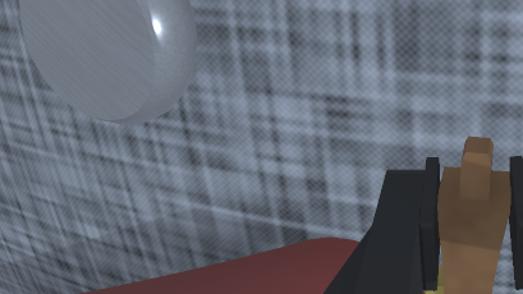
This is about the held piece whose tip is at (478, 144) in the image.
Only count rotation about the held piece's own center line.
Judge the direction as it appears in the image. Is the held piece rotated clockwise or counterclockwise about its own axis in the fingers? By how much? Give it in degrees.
Clockwise, 4.9°

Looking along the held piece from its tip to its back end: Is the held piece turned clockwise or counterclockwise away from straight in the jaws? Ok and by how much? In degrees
Clockwise, 4.9°
